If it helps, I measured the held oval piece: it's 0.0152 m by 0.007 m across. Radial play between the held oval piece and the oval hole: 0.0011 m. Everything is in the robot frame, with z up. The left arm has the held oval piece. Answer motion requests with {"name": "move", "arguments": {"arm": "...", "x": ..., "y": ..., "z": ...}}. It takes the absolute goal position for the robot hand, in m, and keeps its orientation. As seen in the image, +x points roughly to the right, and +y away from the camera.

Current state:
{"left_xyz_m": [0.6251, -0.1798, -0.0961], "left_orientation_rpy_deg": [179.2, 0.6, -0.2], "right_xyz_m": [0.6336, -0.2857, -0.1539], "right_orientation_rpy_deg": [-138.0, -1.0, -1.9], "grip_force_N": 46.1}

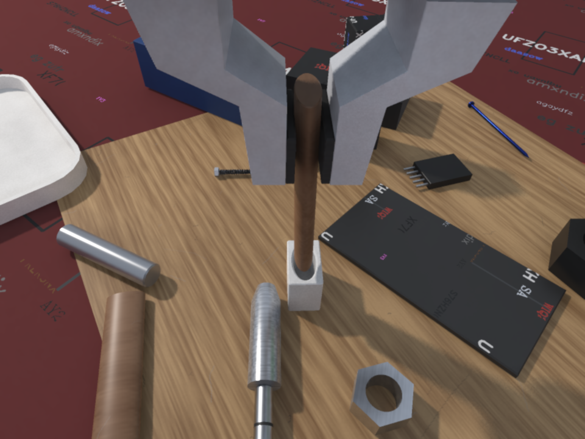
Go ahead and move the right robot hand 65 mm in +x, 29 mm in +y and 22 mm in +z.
{"name": "move", "arguments": {"arm": "right", "x": 0.6986, "y": -0.2567, "z": -0.1319}}
